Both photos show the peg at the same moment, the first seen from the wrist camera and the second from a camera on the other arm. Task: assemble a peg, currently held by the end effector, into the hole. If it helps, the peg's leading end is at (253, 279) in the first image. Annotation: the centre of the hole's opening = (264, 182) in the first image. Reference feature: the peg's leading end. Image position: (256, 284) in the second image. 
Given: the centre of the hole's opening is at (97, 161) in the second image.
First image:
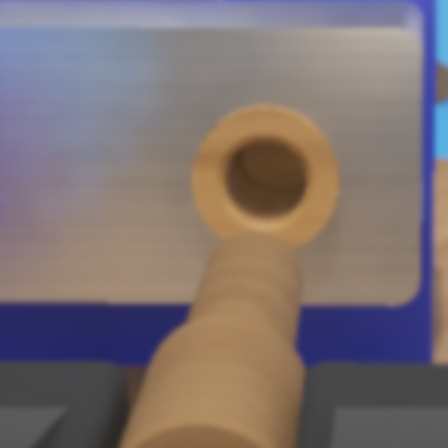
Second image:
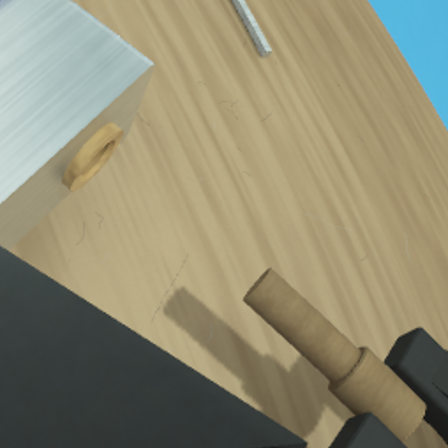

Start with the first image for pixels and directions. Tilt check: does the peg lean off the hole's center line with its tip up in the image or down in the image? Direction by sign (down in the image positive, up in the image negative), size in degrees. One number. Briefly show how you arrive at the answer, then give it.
Tip at (253, 279)
30 mm back along its center line: (223, 408)
If it were straight, that would be at (209, 392)
The difference has a component of 16.1 px down in the image
At about 13.15 px/mm, that's 16.1 / 13.15 = 1.2 mm
Its back end leans asin(1.2 / 30) = 2° that way, so its tip points up in the image
=> -2

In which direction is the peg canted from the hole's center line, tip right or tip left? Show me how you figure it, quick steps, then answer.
Tip at (253, 279)
30 mm back along its center line: (223, 408)
If it were straight, that would be at (209, 392)
The difference has a component of 14.1 px right
At about 13.92 px/mm, that's 14.1 / 13.92 = 1.0 mm
Its back end leans asin(1.0 / 30) = 2° that way, so its tip points left
=> Left
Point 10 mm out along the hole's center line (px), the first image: (255, 201)
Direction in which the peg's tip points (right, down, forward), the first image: [0.01, -0.37, 0.93]
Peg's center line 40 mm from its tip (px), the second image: (389, 408)
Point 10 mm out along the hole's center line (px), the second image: (133, 191)
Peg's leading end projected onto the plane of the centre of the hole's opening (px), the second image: (107, 151)
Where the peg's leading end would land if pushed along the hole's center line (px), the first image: (292, 181)

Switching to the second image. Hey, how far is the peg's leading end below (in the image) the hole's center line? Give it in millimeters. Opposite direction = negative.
-2.9

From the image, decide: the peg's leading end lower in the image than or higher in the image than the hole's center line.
Higher
